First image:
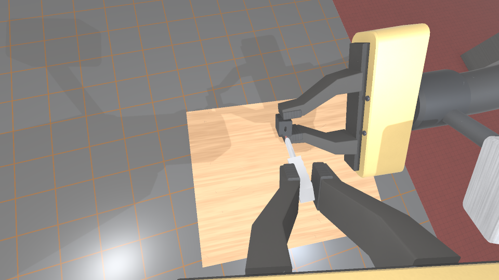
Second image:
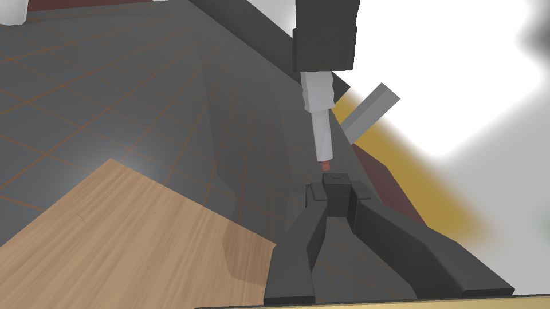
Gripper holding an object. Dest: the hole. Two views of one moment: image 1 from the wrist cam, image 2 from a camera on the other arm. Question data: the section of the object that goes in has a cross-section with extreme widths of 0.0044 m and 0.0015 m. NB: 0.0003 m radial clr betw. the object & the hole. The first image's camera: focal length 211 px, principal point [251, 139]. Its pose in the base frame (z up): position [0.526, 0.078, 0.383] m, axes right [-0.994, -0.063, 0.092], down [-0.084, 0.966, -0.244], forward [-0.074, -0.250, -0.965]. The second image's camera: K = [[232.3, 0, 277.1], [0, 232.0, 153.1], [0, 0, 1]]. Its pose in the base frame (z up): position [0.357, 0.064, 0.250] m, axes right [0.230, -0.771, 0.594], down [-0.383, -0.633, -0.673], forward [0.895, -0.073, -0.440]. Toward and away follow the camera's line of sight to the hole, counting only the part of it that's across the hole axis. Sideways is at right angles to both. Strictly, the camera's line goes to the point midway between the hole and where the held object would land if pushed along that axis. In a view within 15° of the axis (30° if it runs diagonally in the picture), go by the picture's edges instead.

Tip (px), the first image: [286, 137]
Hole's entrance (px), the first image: [285, 129]
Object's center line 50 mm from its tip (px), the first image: [299, 175]
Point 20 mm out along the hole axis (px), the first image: [289, 138]
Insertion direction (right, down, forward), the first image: [-0.03, -0.42, 0.91]
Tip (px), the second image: [326, 169]
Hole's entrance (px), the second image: [336, 177]
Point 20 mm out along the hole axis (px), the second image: [338, 146]
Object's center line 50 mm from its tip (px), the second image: [316, 81]
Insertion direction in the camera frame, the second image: [0.03, 0.92, 0.39]
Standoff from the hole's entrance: 5 mm
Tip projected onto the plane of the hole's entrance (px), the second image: [325, 177]
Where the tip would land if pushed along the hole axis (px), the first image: [285, 135]
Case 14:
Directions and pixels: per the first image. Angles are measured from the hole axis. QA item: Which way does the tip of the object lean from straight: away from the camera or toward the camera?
The tip leans 8° toward the camera.
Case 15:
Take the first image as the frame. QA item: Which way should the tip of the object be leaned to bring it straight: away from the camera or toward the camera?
The tip should be leaned 8° away from the camera.
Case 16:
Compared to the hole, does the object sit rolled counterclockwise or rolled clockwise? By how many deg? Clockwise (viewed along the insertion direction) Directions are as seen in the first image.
Hard to tell from this view: probably between 6° clockwise and 39° counterclockwise. I'd look again from closer, or from another side.
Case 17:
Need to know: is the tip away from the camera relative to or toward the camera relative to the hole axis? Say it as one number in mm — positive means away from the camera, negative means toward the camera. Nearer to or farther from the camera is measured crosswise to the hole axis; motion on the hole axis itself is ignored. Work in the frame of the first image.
+6
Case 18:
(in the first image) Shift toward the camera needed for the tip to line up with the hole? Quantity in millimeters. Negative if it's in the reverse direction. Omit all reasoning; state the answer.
+6
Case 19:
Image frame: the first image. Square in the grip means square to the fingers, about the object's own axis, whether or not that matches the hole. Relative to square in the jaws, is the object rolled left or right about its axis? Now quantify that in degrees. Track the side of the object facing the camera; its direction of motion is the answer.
Unclear from this view: probably between 40° left and 5° right. A closer look or another angle would help.
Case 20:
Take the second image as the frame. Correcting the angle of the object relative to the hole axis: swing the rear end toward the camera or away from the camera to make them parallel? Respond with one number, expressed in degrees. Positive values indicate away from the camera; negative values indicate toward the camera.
+2
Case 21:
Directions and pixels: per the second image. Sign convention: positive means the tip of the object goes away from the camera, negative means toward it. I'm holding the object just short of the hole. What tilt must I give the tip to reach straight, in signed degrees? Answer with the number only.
-2
